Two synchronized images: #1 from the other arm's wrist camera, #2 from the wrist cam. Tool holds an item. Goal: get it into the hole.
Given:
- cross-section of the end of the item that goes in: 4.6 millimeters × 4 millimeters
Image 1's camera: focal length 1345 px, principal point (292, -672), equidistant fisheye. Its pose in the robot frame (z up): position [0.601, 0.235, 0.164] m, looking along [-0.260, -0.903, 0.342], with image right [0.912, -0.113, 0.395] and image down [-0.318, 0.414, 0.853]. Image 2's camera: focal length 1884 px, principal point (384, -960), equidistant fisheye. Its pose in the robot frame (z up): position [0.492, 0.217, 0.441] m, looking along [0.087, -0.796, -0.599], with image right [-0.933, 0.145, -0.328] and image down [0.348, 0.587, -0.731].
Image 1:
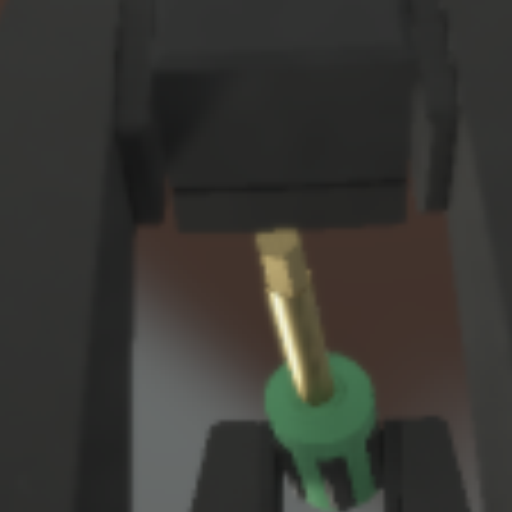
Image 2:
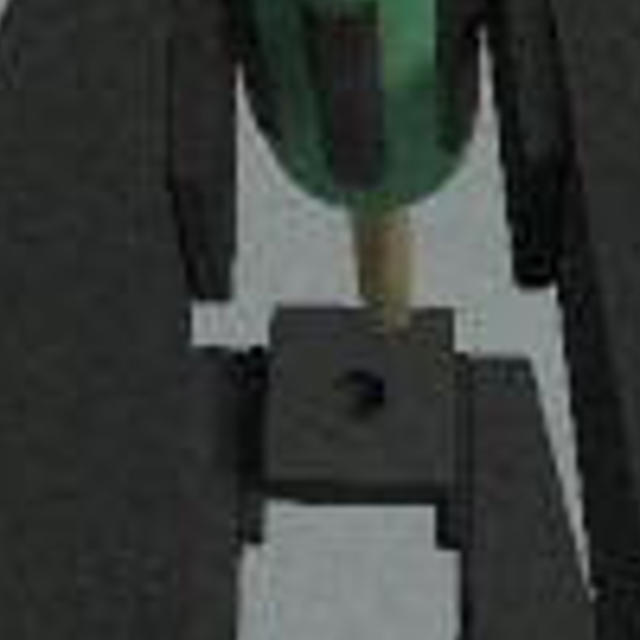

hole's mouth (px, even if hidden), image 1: (287, 139)
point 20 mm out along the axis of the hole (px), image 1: (292, 250)
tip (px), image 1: (278, 239)
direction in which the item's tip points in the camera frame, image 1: [-0.09, -0.91, -0.41]
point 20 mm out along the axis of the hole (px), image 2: (369, 358)
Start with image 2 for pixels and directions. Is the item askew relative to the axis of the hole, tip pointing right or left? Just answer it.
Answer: right
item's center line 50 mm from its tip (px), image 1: (318, 399)
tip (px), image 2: (388, 308)
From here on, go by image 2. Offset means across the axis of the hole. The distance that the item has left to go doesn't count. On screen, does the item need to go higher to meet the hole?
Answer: No
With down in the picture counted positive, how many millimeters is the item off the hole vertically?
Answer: -4 mm
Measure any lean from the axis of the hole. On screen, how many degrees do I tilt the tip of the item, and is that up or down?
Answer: 3°, up
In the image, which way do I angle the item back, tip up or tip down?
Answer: Tip up
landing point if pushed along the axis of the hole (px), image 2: (375, 357)
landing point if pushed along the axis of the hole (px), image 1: (269, 105)
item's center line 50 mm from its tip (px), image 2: (370, 114)
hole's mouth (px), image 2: (360, 393)
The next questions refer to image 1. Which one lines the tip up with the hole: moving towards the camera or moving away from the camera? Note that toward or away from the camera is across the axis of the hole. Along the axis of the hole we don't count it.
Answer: towards
